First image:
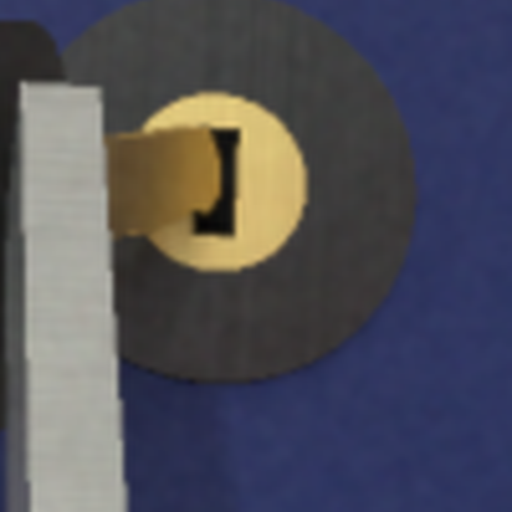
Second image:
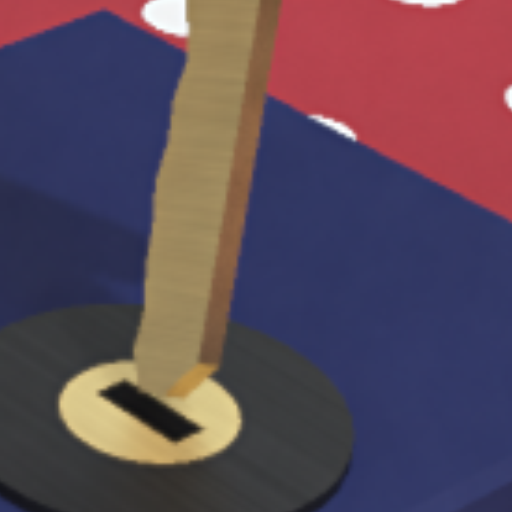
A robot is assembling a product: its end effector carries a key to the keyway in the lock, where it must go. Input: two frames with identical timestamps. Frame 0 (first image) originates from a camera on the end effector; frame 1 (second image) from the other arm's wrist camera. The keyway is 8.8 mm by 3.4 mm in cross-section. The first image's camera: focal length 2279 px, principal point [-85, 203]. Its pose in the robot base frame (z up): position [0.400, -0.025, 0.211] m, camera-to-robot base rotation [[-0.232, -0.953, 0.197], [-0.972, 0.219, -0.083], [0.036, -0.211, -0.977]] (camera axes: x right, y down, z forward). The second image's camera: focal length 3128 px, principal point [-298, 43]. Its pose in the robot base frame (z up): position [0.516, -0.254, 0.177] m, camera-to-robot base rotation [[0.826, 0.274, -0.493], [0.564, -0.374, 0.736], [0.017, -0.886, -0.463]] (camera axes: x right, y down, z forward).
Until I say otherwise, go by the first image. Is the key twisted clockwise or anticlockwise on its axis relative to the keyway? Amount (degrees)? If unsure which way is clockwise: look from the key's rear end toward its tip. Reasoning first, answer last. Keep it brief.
Across its tip, its midline runs from [203, 161] to [203, 192]
Matched to the keyway, that would run from [203, 161] to [202, 192]
So it's rolled about 1° anticlockwise
=> 1 degree anticlockwise

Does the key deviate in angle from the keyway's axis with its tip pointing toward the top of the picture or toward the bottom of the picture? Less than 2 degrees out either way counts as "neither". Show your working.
Tip at [203, 177]
10 mm back along its center line: [160, 186]
If it were straight, that would be at [224, 147]
The difference has a component of 34.8 px toward the bottom of the picture
At about 13.16 px/mm, that's 34.8 / 13.16 = 2.6 mm
Its rear end leans asin(2.6 / 10) = 15° that way, so its tip points toward the top of the picture
=> Up

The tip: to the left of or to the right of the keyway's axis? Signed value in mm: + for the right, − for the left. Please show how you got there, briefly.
Tip at [203, 177], keyway at [216, 181]
Gap along the axis ≈ 1.1 mm
Pushed straight in, it lands at [200, 180]
Its miss has a component of 15.1 px to the left
Scale that way ≈ 12.65 px/mm
Offset = 15.1 / 12.65 = 1.2 mm
=> -1.2

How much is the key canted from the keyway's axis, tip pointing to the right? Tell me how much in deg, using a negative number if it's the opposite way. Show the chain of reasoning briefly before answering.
Tip at [203, 177]
10 mm back along its center line: [160, 186]
If it were straight, that would be at [224, 147]
The difference has a component of 61.8 px to the left
At about 13.44 px/mm, that's 61.8 / 13.44 = 4.6 mm
Its rear end leans asin(4.6 / 10) = 27° that way, so its tip points to the right
=> 27
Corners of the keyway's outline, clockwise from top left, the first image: [197, 125], [240, 129], [234, 238], [191, 234]
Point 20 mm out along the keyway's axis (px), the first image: [262, 119]
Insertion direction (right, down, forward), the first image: [-0.04, 0.21, 0.98]
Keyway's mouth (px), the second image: [149, 411]
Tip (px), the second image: [161, 394]
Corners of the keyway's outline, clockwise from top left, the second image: [95, 393], [125, 379], [205, 429], [174, 444]
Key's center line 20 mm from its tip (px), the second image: [204, 145]
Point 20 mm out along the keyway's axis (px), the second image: [171, 192]
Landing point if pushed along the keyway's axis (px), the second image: [160, 406]
